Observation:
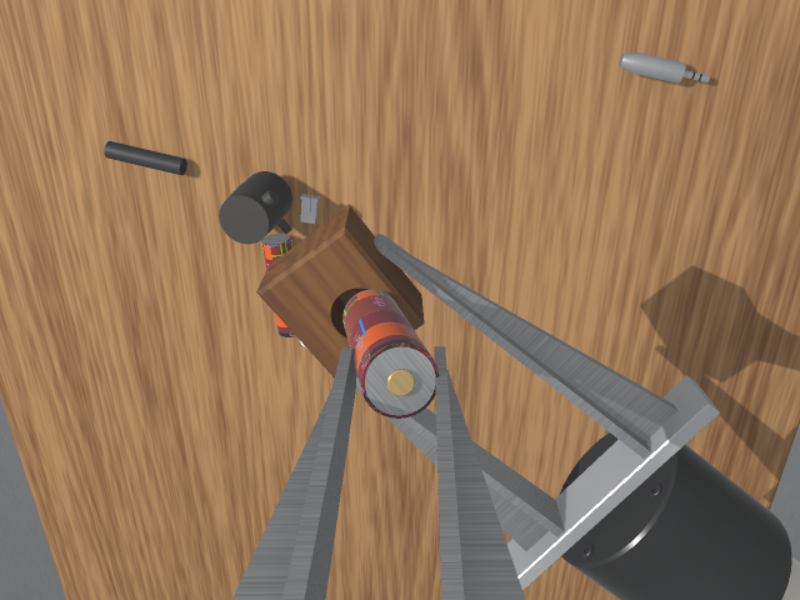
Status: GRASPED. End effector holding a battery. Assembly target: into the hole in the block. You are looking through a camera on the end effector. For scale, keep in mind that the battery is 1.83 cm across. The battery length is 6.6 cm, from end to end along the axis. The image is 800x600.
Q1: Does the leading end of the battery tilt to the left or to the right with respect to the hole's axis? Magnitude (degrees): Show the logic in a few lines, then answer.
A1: Leading end at (371, 317)
50 mm back along its center line: (392, 362)
If it were straight, that would be at (365, 400)
The difference has a component of 22.9 px to the right
At about 3.96 px/mm, that's 22.9 / 3.96 = 5.8 mm
Its back end leans asin(5.8 / 50) = 7° that way, so its leading end points to the left
Answer: left, 7°
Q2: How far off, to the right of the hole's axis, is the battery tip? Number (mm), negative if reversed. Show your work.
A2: Leading end at (371, 317), hole at (359, 314)
Gap along the axis ≈ 2.2 mm
Pushed straight in, it lands at (371, 314)
Its miss has a component of 11.8 px to the right
Scale that way ≈ 3.1 px/mm
Offset = 11.8 / 3.1 = 3.8 mm
Answer: 3.8
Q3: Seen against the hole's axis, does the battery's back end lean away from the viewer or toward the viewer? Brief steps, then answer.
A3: Leading end at (371, 317)
50 mm back along its center line: (392, 362)
If it were straight, that would be at (365, 400)
The difference has a component of 36.9 px toward the viewer
At about 3.45 px/mm, that's 36.9 / 3.45 = 10.7 mm
Its back end leans asin(10.7 / 50) = 12° that way, so its leading end points away from the viewer
Answer: toward
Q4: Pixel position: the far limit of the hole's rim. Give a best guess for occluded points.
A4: (357, 340)
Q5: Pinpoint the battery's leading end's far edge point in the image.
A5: (369, 344)
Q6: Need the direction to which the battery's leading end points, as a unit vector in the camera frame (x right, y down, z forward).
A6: [-0.14, -0.20, 0.97]
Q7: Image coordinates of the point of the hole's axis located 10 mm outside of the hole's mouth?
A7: (358, 328)
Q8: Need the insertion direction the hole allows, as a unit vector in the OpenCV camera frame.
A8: [0.00, -0.40, 0.92]
